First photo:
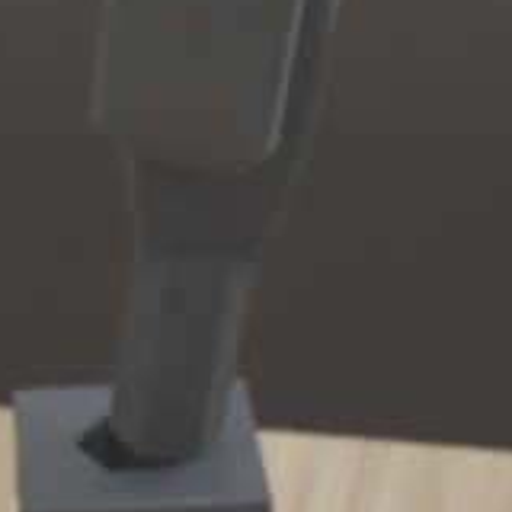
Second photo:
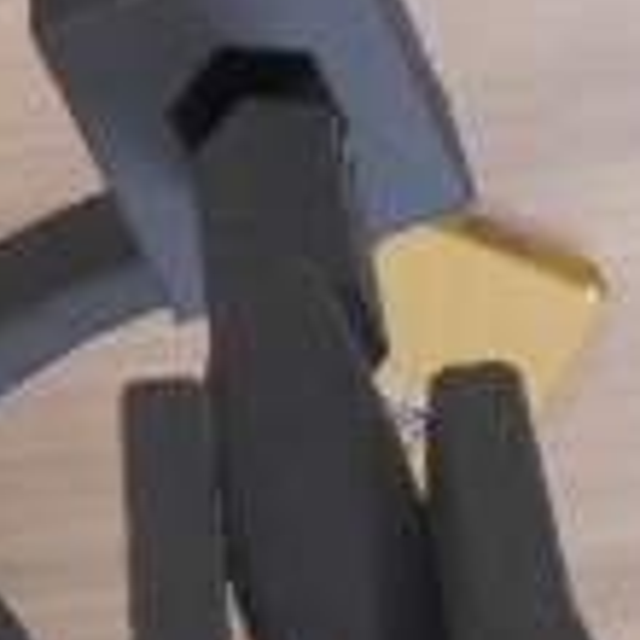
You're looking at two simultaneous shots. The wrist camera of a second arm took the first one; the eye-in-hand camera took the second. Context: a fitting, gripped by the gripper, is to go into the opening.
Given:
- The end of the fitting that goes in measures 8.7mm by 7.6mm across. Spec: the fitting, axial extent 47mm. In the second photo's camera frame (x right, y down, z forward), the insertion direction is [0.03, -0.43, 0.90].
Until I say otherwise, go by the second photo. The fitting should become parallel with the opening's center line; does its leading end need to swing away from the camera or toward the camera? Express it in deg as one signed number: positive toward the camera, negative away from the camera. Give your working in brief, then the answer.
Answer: Leading end at [274, 161]
30 mm back along its center line: [323, 516]
If it were straight, that would be at [323, 440]
The difference has a component of 78.1 px away from the camera
At about 19.83 px/mm, that's 78.1 / 19.83 = 3.9 mm
Its rear end leans asin(3.9 / 30) = 7° that way, so its leading end points toward the camera
Final answer: -7
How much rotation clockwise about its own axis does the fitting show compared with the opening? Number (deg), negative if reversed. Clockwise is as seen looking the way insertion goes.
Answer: 2
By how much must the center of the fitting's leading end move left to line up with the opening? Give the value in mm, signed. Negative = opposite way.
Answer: 0.5
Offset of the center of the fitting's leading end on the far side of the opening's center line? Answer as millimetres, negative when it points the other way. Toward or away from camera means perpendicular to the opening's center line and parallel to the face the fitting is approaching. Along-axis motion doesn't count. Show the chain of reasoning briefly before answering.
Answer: The second photo: leading end at [274, 161], opening at [256, 121]
The first photo: leading end at [164, 431], opening at [136, 440]
Let g be the gap along the axis, d the offset away from the second photo's camera, and s the offset to the right in the second photo
s ≈ 0.5 mm
In the second photo it looks 2.2 mm out along the axis: 0.4 g + 0.92 d = 2.2
In the first photo it looks 0.6 mm out along the axis: 0.84 g - 0.09 d + 0.53 s = 0.6
Solving: g = 0.6 mm, d = 2.1 mm
Final answer: 2.1
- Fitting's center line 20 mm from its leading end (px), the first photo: [203, 196]
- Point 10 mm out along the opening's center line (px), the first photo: [135, 324]
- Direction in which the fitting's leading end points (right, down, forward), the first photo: [-0.05, 0.80, 0.60]
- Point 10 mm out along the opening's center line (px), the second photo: [270, 202]
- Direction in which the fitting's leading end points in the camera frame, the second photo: [0.02, -0.54, 0.84]
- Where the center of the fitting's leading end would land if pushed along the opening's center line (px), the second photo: [273, 156]
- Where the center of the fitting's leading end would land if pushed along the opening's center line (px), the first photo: [164, 438]
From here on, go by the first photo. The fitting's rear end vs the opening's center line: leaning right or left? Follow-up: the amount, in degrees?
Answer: Right, 7 degrees
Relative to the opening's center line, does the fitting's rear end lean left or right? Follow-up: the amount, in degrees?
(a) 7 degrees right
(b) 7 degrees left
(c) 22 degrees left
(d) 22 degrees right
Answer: a
